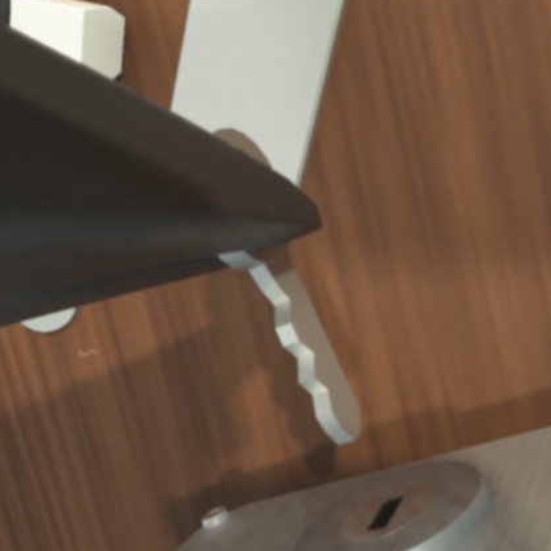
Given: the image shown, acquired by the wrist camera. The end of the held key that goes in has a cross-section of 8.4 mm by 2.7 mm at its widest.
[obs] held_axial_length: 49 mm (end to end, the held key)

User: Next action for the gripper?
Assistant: Shift the held key 4.3 mm toward the viewer. Then slide it straight in.
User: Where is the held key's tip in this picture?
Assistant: [349, 439]
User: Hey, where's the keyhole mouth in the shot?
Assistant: [386, 513]
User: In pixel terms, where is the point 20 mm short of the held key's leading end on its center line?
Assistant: [293, 317]
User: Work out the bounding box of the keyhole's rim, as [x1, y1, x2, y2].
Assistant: [365, 495, 405, 532]
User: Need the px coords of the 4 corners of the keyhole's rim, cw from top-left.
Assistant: [385, 499], [405, 495], [386, 527], [365, 532]
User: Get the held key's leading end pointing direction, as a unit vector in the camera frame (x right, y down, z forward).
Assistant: [0.41, 0.91, 0.08]
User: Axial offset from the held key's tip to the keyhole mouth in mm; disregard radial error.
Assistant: 10.9 mm
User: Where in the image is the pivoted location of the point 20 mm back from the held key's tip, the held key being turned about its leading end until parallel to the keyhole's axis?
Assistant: [293, 317]
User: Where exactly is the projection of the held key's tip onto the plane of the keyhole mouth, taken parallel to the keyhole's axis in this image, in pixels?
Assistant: [379, 504]
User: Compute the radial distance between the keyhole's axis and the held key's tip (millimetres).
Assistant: 4.3
